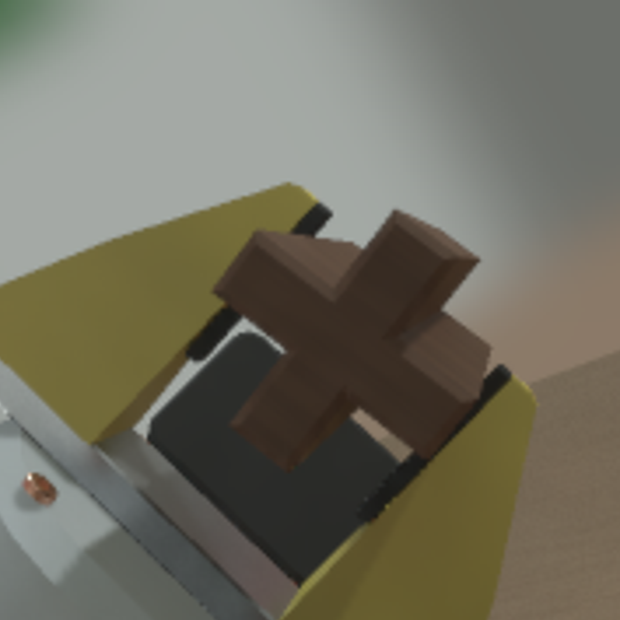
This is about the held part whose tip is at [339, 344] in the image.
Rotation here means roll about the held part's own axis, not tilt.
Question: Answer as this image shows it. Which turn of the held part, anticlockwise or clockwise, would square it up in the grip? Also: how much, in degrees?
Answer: clockwise, 4.7 degrees

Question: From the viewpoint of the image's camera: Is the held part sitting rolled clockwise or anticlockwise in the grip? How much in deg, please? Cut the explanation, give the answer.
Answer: anticlockwise, 4.7 degrees
